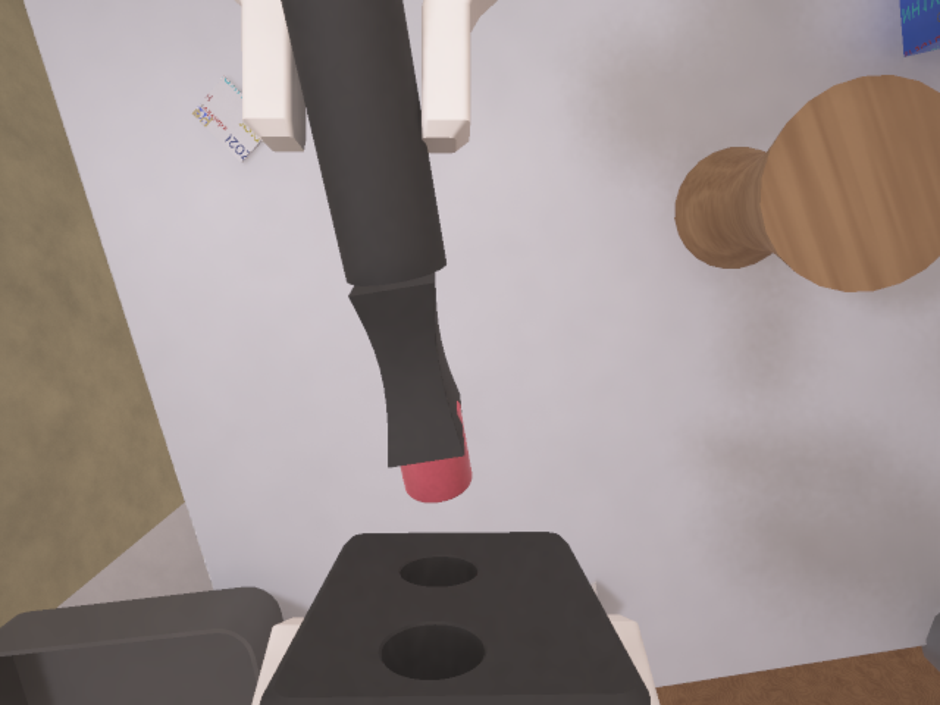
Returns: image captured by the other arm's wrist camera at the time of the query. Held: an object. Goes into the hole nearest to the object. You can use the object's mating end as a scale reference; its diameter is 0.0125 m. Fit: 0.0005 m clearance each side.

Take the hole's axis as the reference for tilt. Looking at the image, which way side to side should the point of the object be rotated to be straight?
Left
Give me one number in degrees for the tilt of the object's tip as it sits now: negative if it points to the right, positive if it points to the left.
-10°
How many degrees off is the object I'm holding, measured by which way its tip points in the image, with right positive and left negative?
10°
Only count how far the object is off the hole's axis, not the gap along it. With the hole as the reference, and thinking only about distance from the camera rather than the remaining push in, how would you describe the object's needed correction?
Closer to the camera
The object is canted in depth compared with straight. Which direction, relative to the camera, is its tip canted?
Away from the camera
